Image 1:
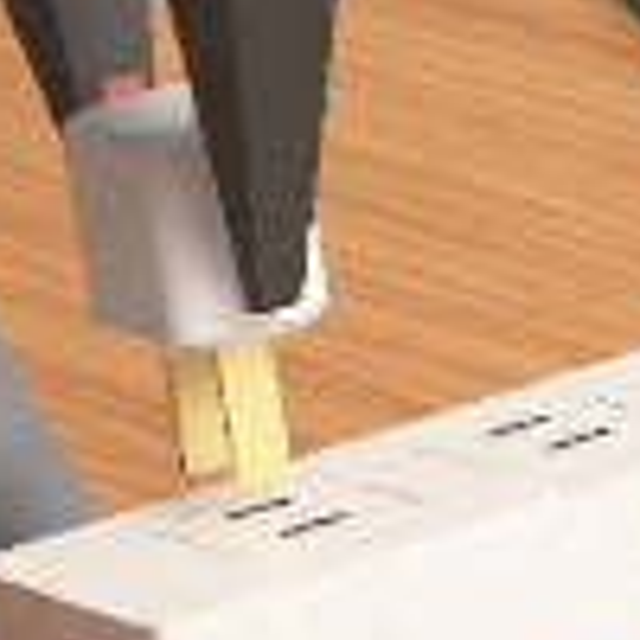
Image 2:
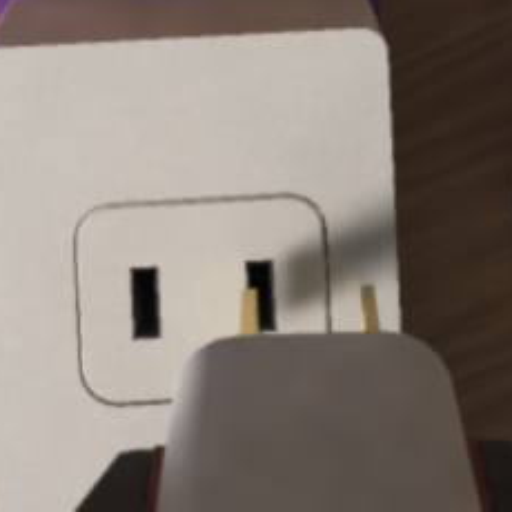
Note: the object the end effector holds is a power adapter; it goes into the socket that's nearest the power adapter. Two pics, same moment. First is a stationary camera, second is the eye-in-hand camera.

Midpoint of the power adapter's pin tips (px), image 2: (309, 314)
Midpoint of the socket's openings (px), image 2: (203, 299)
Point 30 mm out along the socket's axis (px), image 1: (231, 245)
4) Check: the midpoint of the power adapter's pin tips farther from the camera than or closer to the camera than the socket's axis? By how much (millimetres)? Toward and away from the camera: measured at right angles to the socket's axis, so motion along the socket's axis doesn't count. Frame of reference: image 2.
0.5 mm farther
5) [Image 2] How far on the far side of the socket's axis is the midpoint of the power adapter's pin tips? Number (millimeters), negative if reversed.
0.5
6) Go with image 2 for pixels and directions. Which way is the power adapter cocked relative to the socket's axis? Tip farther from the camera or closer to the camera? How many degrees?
0.8 deg closer
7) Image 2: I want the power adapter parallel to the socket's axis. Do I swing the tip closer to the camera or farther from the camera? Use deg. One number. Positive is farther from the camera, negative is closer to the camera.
0.8
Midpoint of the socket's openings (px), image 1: (285, 517)
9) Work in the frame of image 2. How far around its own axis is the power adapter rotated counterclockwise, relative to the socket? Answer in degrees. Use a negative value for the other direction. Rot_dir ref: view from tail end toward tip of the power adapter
-0.2
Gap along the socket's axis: 2.6 mm
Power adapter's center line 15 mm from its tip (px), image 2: (313, 413)
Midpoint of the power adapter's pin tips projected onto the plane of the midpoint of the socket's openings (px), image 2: (307, 299)
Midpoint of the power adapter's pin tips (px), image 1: (236, 478)
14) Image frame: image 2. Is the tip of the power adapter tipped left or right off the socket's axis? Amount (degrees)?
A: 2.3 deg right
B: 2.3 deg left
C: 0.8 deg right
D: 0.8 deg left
A
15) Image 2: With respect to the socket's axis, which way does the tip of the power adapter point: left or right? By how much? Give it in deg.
2.3 deg right
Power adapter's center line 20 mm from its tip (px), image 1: (207, 302)
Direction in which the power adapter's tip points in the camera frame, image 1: [0.15, 0.95, 0.28]
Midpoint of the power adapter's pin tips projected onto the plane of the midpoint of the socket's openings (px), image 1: (241, 501)
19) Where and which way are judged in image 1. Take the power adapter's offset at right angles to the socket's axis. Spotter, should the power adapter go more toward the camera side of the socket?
Yes
